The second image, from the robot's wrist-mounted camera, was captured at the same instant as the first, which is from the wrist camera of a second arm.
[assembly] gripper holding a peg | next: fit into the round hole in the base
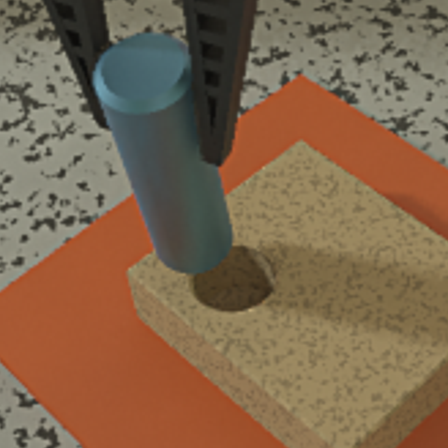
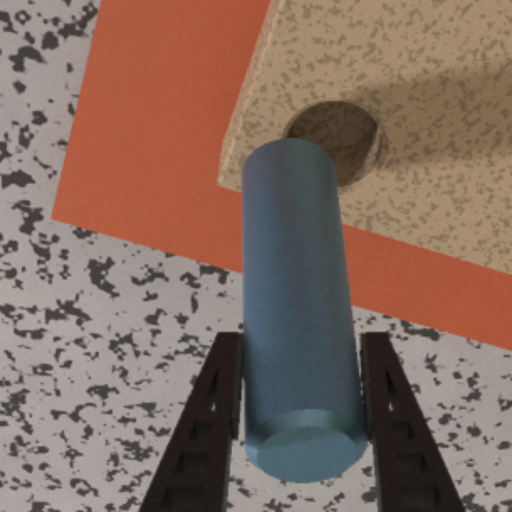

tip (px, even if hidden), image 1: (194, 241)
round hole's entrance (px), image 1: (233, 275)
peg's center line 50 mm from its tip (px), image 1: (163, 138)
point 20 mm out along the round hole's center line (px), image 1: (227, 228)
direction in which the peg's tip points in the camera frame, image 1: [0.04, 0.47, 0.88]
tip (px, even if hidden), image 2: (288, 170)
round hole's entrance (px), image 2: (334, 147)
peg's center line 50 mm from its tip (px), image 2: (299, 336)
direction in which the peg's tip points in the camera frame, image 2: [-0.05, -0.73, 0.68]
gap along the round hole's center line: 9.9 mm
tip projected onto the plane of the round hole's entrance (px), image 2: (288, 150)
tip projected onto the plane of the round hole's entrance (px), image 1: (198, 264)
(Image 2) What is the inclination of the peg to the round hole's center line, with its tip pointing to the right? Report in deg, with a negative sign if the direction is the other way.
-3
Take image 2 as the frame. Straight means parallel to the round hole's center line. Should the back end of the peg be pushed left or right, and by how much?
Left, 3°
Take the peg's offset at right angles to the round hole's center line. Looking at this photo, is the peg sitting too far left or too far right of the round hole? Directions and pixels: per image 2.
It's sitting too far left.
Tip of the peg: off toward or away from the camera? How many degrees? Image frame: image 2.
Toward, 11°
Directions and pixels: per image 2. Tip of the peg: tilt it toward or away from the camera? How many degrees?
Away, 11°
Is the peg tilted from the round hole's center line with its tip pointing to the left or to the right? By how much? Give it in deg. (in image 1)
right, 3 deg
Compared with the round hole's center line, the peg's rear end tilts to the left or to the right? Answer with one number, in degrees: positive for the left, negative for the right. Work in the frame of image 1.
3
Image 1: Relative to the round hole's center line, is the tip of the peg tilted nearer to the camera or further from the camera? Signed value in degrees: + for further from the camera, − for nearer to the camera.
10
